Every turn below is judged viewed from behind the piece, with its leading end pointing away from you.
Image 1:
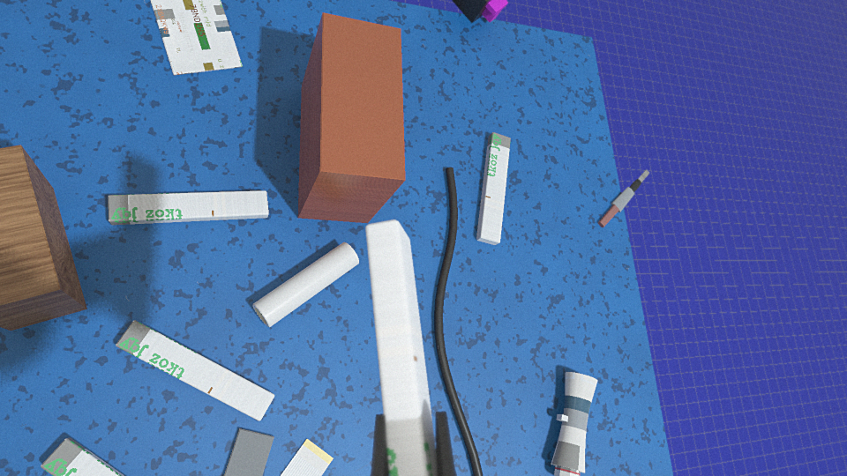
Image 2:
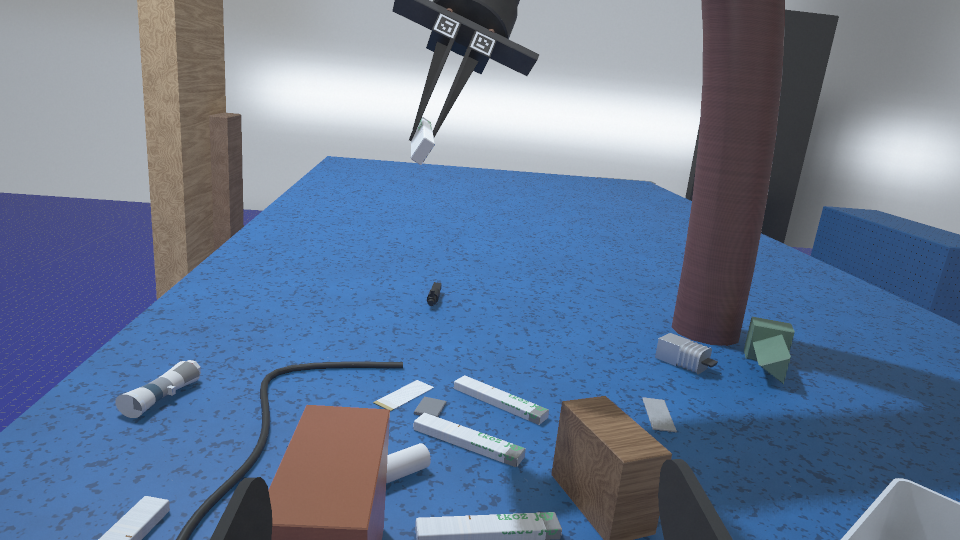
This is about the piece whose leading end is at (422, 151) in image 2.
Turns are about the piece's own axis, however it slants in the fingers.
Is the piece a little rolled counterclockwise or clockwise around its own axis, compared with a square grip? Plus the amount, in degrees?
11° counterclockwise
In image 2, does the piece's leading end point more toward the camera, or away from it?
Toward
